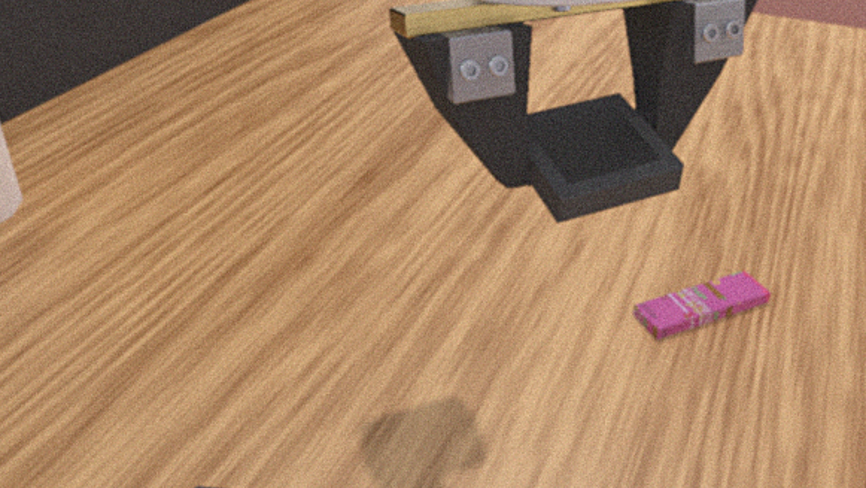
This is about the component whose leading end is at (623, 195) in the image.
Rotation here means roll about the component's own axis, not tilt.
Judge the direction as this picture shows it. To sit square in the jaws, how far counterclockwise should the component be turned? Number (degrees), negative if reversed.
-3
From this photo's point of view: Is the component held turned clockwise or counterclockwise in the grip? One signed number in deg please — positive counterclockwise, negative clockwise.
3
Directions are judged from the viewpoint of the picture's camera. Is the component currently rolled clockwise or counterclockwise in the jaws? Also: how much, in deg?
Counterclockwise, 3°
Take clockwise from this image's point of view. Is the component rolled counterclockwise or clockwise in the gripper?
Counterclockwise
